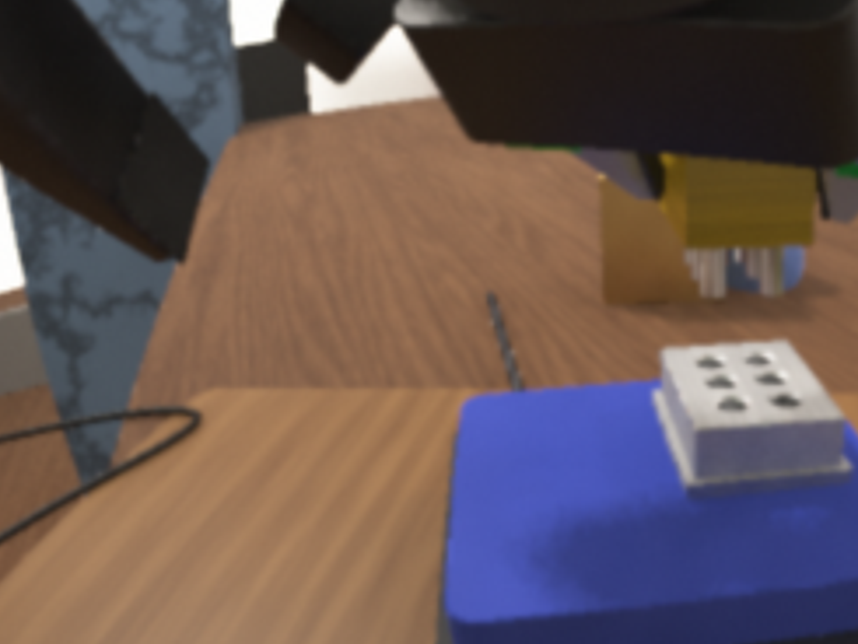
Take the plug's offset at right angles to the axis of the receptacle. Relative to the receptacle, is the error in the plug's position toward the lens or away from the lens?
Toward the lens
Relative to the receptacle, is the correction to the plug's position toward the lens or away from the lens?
Away from the lens
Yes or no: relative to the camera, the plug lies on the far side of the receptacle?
No
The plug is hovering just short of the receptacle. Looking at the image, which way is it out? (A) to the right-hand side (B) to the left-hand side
B
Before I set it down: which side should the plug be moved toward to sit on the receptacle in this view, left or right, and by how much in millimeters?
Right, 4 millimeters
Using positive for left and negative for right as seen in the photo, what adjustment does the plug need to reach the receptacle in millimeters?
-4 mm
